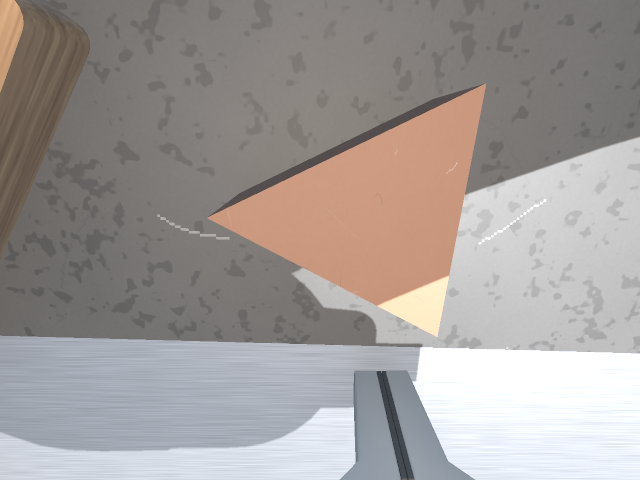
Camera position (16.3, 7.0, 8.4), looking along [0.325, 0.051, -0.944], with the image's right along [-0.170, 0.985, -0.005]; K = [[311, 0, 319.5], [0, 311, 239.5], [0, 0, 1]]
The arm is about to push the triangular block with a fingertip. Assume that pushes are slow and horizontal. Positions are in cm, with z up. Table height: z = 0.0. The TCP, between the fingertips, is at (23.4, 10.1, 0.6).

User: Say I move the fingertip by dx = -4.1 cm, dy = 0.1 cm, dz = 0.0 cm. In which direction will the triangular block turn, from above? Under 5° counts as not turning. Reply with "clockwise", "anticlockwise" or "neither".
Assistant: anticlockwise
